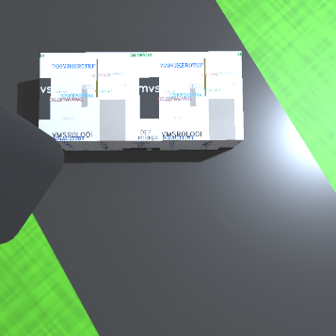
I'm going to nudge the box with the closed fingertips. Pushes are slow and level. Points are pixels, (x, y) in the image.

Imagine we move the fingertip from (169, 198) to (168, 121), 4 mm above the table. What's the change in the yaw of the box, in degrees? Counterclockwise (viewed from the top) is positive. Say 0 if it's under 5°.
19
